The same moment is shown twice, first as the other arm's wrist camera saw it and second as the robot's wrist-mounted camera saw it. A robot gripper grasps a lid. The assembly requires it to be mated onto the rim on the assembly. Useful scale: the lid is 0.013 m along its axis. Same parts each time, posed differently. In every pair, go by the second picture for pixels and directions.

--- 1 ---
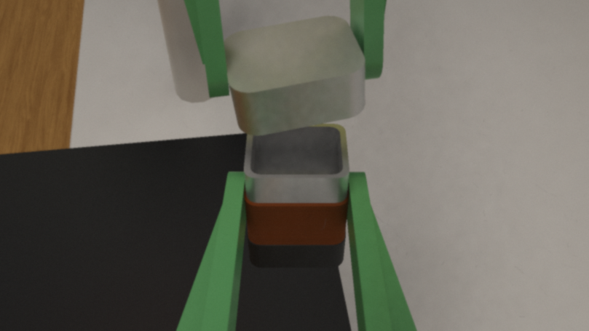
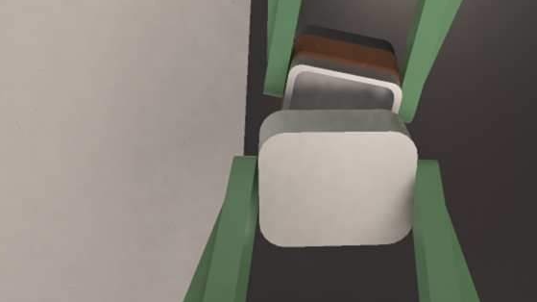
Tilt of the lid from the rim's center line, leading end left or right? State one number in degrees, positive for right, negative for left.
-5

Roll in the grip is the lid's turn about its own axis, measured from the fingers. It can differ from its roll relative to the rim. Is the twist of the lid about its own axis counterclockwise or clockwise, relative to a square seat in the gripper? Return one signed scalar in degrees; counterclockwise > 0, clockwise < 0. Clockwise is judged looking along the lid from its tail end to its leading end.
0

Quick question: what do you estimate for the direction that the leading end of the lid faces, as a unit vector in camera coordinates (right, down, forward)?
[-0.09, -0.34, 0.93]

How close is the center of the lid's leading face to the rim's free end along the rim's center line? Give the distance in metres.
0.0120 m

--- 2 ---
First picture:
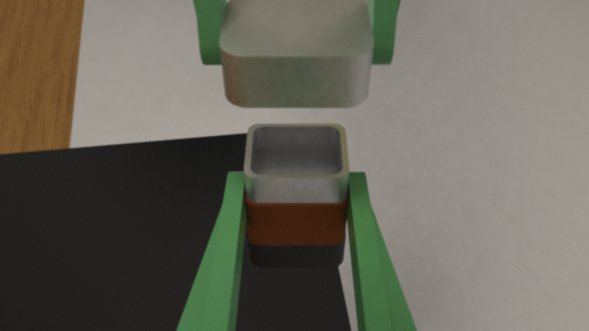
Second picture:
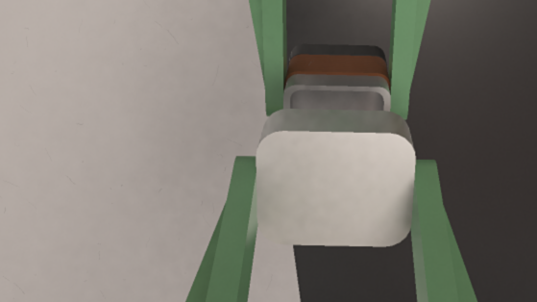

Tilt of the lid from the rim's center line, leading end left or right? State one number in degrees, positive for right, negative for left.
0

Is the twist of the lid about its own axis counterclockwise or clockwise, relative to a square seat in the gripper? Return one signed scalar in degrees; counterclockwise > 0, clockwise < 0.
0

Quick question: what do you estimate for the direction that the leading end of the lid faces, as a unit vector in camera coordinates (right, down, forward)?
[0.00, -0.34, 0.94]

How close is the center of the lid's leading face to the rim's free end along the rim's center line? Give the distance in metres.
0.0232 m

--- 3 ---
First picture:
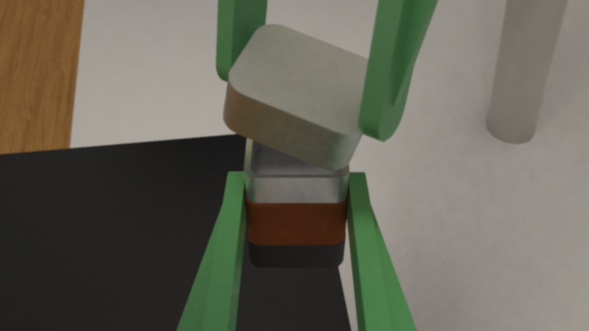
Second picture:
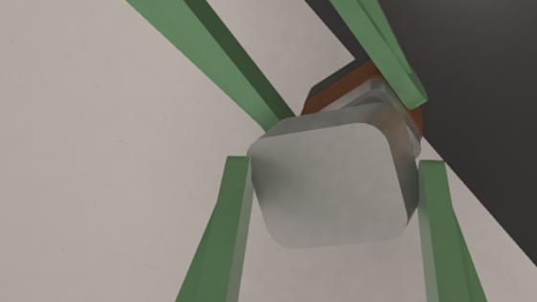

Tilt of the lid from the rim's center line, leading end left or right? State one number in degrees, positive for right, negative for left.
14

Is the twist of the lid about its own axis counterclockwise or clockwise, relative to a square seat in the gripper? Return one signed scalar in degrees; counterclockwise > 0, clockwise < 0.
17

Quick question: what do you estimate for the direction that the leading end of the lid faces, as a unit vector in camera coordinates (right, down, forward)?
[0.32, -0.32, 0.89]

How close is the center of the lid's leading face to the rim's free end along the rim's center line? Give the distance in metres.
0.0131 m
